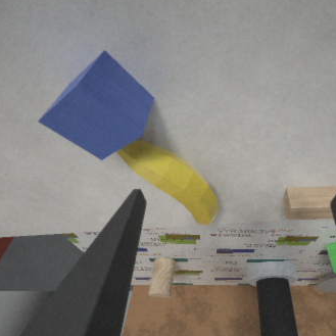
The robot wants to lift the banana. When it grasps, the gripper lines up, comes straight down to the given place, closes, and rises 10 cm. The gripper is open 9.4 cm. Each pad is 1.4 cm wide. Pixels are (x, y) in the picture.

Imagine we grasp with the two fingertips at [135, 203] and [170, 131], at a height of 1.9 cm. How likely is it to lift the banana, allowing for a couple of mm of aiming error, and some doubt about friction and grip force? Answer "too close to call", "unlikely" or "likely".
too close to call
